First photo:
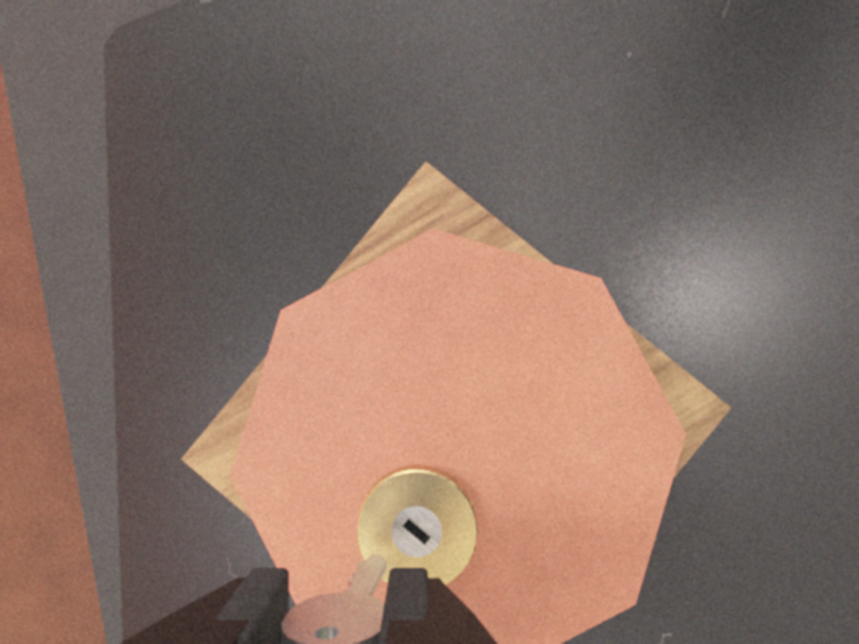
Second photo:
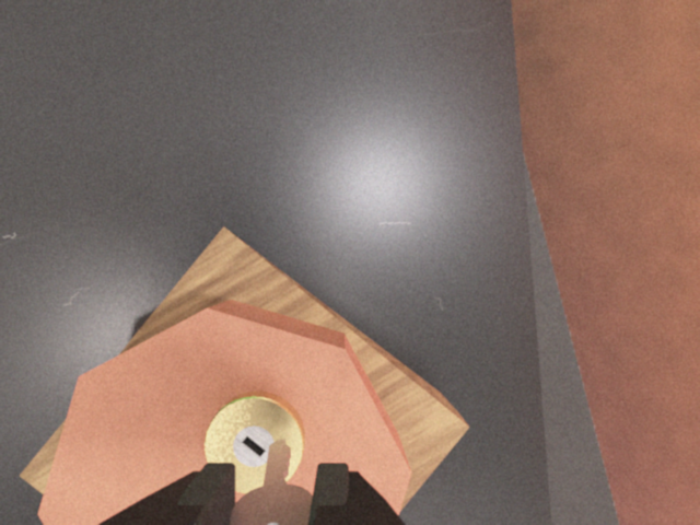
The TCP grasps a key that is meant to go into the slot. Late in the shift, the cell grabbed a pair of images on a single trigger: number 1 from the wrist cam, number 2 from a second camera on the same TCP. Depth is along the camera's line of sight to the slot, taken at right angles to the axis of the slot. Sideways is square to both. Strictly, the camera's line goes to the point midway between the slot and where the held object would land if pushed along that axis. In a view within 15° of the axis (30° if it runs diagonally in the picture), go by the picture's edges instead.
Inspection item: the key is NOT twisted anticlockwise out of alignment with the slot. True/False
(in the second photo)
False
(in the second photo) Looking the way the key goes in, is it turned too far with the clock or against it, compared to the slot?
Against it
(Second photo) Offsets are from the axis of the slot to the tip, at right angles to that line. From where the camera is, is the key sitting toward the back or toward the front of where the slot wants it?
front
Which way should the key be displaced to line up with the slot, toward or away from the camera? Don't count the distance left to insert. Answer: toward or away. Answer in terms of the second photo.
away
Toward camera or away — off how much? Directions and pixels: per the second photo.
7.3 mm toward the camera.
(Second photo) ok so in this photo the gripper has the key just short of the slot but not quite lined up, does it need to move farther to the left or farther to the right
farther to the left
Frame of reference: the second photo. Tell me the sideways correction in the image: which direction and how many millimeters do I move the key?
Left, 7.5 mm
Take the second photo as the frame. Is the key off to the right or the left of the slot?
It's off to the right.
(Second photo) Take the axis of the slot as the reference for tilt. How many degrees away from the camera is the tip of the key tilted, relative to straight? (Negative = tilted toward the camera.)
-2°
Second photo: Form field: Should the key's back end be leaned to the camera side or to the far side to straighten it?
The back end should be leaned 2° to the camera side.
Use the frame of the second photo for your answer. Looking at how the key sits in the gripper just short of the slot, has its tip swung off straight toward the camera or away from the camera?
Its tip has swung 2° toward the camera.
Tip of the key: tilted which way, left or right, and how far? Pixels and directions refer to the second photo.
6° to the left
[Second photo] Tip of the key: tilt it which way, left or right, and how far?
6° to the right
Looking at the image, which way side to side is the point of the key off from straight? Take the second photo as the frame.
Left
